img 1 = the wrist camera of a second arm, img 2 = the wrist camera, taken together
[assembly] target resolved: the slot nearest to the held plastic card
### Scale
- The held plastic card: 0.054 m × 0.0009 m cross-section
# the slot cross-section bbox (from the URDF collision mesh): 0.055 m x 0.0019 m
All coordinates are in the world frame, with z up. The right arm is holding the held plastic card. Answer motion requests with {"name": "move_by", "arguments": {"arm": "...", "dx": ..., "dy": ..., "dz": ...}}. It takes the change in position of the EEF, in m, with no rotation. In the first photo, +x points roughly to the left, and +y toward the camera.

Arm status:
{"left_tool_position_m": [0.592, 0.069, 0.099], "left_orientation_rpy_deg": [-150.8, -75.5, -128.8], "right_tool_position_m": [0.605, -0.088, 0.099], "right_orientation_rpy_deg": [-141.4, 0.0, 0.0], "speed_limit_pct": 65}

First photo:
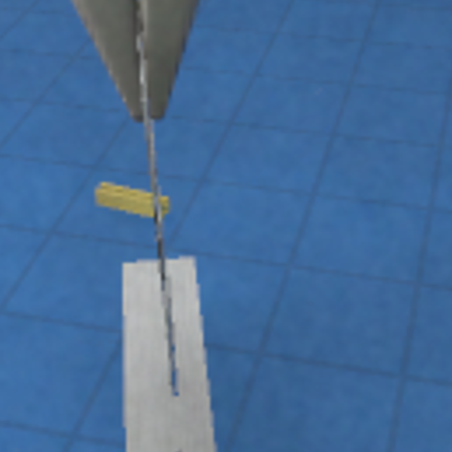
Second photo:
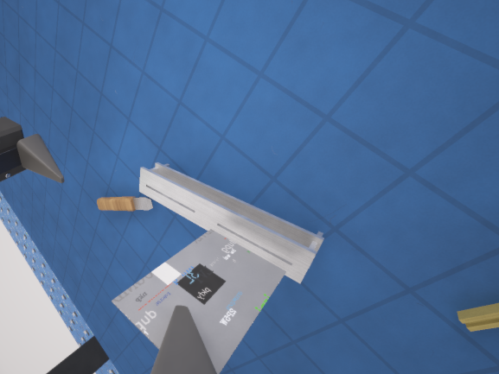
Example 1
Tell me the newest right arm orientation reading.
[-141.4, 0.0, 0.0]
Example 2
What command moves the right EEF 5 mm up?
{"name": "move_by", "arguments": {"arm": "right", "dx": 0.000, "dy": 0.000, "dz": 0.005}}
